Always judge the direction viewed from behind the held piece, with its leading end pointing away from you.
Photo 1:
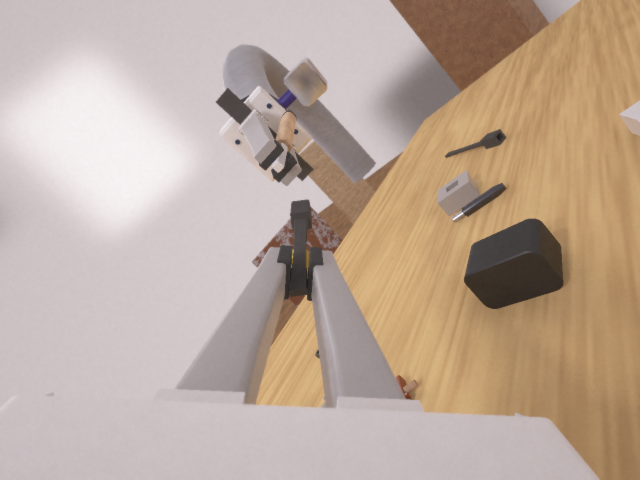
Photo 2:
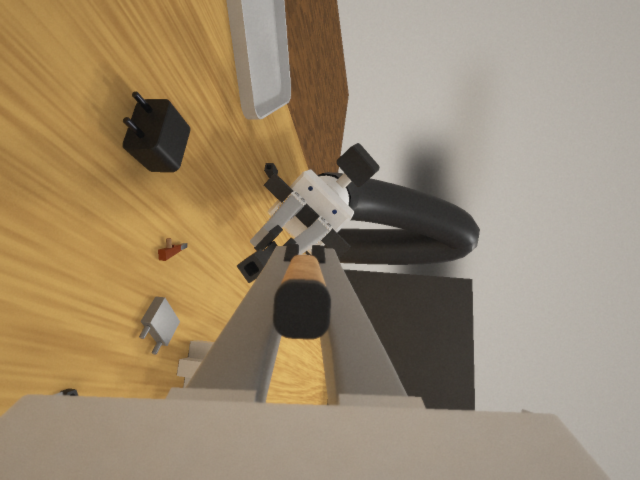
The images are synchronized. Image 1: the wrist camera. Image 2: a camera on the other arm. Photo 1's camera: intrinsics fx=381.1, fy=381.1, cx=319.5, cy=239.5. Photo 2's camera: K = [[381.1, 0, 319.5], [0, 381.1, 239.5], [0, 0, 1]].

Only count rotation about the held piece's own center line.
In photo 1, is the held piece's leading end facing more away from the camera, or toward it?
away
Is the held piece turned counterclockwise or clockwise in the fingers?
counterclockwise
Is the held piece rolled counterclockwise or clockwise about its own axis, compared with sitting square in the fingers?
counterclockwise
